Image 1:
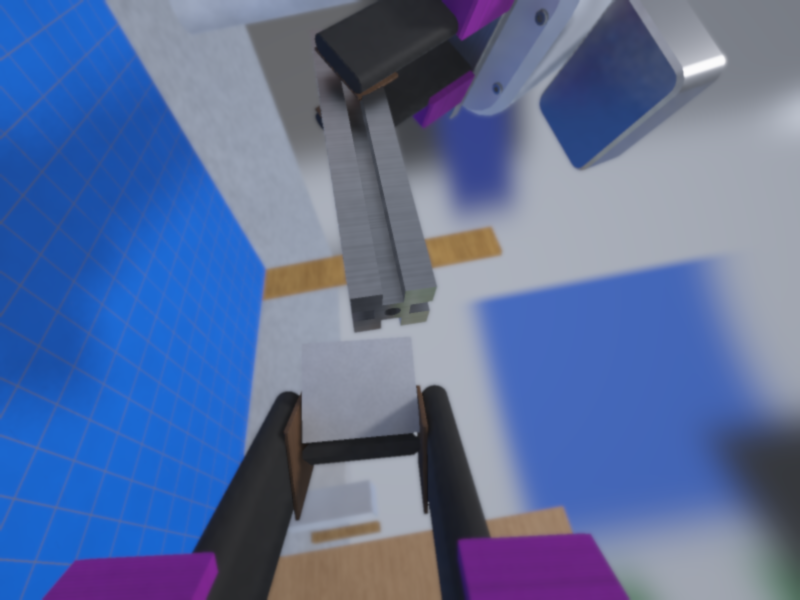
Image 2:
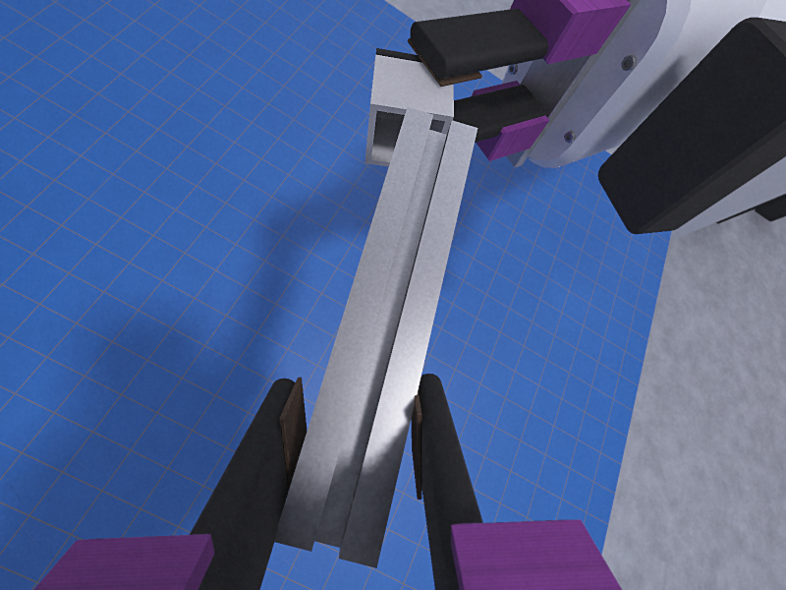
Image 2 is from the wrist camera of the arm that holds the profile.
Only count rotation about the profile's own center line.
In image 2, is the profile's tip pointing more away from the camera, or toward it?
away
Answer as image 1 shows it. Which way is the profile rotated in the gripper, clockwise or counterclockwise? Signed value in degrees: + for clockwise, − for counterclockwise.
-6
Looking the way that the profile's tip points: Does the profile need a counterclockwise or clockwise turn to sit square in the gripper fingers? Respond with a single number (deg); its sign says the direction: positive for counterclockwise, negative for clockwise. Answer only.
6
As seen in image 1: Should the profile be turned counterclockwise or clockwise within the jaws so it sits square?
clockwise
